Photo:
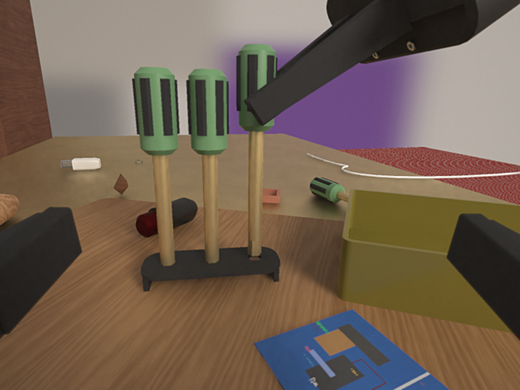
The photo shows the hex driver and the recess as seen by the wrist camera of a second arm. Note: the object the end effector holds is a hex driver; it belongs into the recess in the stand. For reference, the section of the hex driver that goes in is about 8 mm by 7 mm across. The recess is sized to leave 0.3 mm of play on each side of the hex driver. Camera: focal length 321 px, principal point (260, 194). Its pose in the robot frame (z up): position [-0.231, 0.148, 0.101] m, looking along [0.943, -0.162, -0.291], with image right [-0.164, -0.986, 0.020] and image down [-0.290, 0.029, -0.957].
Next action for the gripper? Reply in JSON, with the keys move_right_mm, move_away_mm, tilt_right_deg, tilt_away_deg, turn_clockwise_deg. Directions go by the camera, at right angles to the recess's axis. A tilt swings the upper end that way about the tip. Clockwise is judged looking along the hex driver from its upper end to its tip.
{"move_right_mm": 0.1, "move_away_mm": 0.0, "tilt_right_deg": 0, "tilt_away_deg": 0, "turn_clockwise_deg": 0}
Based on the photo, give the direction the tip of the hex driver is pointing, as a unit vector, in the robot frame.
[0.00, 0.00, -1.00]
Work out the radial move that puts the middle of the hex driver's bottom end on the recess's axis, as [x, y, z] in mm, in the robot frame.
[0.0, -0.1, 0.0]
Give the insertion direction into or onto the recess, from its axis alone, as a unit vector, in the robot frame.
[0.00, 0.00, -1.00]
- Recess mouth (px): (254, 257)
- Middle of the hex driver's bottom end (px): (254, 253)
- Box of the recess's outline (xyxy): [247, 254, 261, 260]
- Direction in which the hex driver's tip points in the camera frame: [-0.02, 0.96, 0.29]
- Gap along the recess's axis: 2.2 mm
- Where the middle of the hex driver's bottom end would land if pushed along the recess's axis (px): (254, 257)
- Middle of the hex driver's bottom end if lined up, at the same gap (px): (254, 253)
